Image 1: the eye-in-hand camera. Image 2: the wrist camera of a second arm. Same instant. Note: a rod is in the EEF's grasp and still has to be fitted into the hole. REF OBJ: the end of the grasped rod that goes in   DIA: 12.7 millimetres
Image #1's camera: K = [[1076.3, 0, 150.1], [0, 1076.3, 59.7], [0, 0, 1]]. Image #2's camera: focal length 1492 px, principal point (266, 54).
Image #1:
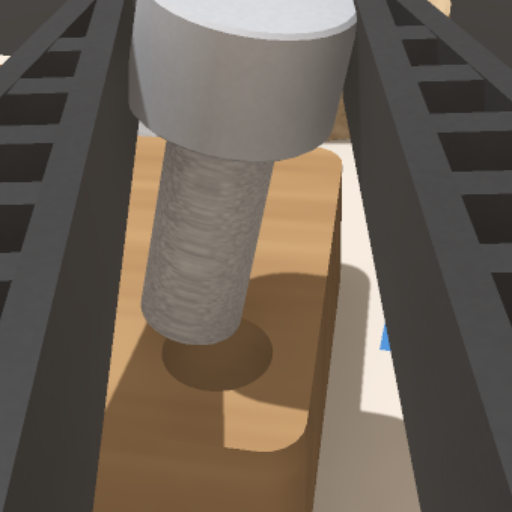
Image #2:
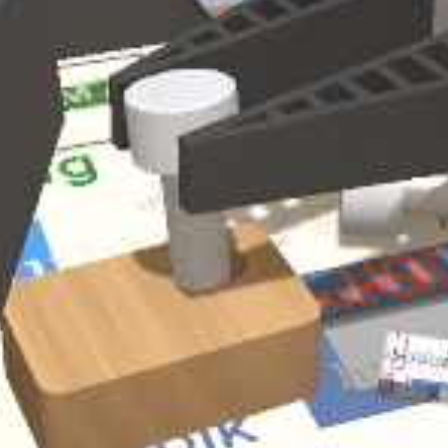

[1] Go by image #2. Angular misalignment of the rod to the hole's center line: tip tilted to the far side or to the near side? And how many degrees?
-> 9.6° to the near side

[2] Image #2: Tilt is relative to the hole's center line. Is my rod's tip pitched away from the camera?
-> No.

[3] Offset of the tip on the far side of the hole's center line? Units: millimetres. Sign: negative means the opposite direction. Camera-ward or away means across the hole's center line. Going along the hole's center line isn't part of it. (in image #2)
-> -6.0

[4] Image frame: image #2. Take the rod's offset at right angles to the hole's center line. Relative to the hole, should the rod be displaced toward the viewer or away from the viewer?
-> Away from the viewer

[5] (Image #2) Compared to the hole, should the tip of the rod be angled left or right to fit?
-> Left.

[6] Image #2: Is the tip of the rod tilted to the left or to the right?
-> The tip is tilted to the right.

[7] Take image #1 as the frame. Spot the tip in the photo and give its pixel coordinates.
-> (190, 309)

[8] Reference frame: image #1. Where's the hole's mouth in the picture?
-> (217, 351)

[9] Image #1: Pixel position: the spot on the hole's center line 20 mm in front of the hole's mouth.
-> (210, 213)

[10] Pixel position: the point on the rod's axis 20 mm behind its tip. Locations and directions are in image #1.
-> (215, 177)

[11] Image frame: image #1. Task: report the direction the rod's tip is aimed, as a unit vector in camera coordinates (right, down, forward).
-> [-0.13, 0.88, 0.46]

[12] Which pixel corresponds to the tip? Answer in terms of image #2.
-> (202, 275)

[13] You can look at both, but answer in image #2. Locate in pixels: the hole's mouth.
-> (217, 263)

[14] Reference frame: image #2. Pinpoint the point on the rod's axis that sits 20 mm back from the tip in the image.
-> (192, 193)

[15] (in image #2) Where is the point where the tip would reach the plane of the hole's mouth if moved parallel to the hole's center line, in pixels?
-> (202, 280)

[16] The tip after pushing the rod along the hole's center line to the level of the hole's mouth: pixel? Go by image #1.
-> (191, 318)

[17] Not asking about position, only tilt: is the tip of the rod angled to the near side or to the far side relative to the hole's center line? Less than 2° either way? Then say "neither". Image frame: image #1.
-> neither
